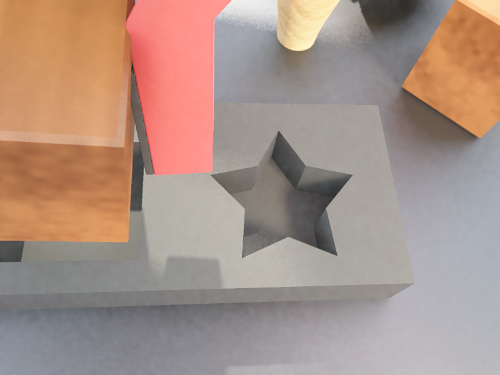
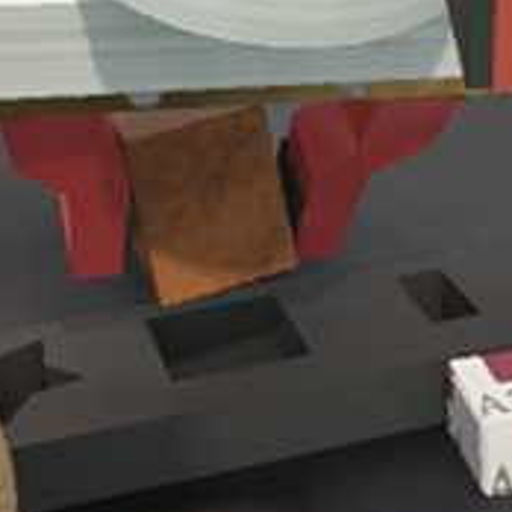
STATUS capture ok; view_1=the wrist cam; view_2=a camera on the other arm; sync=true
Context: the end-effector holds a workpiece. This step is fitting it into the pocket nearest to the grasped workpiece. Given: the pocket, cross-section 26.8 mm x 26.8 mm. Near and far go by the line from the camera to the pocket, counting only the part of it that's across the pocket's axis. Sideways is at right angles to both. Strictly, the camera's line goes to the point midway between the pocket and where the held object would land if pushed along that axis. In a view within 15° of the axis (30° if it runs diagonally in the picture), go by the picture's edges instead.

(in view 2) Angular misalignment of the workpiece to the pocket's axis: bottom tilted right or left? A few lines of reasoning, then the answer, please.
Bottom at (215, 261)
30 mm back along its center line: (181, 117)
If it were straight, that would be at (201, 113)
The difference has a component of 19.9 px left
At about 5.49 px/mm, that's 19.9 / 5.49 = 3.6 mm
Its upper end leans asin(3.6 / 30) = 7° that way, so its bottom points right
Final answer: Right

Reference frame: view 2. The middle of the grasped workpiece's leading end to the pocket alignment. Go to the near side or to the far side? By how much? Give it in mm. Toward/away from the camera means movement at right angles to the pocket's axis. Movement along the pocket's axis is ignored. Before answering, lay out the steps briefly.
View 2: bottom at (215, 261), pocket at (226, 336)
View 1: bottom at (55, 171), pocket at (75, 197)
Let g be the gap along the axis, d the offset away from view 2's camera, and s the offset to the right in view 2
s ≈ -0.6 mm
In view 2 it looks 14.2 mm out along the axis: 0.88 g + 0.47 d = 14.2
In view 1 it looks 5.6 mm out along the axis: 0.47 g - 0.65 d + 0.59 s = 5.6
Solving: g = 15.2 mm, d = 1.8 mm
Final answer: 1.8 mm to the near side

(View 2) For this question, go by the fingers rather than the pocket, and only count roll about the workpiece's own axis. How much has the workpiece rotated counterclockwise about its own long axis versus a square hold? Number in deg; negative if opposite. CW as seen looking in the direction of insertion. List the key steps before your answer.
Across its bottom, its midline runs from (153, 280) to (276, 243)
Square in the fingers, that would run from (153, 280) to (276, 243)
So it's rolled about 0°
Final answer: 0

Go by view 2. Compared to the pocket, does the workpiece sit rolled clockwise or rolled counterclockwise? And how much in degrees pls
1 degree counterclockwise
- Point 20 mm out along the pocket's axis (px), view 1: (46, 148)
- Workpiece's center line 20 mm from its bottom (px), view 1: (33, 104)
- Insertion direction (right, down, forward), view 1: [-0.10, 0.43, 0.90]
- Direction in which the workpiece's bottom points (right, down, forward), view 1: [-0.22, 0.43, 0.88]
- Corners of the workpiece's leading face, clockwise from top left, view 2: (142, 255), (259, 220), (294, 268), (166, 307)
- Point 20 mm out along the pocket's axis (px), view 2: (217, 242)
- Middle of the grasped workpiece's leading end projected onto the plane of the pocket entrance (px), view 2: (222, 332)
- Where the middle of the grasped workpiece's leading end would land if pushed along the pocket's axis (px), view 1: (76, 206)

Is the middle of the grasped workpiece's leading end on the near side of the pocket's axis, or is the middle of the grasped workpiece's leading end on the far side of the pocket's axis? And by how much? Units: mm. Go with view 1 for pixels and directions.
1.8 mm to the near side
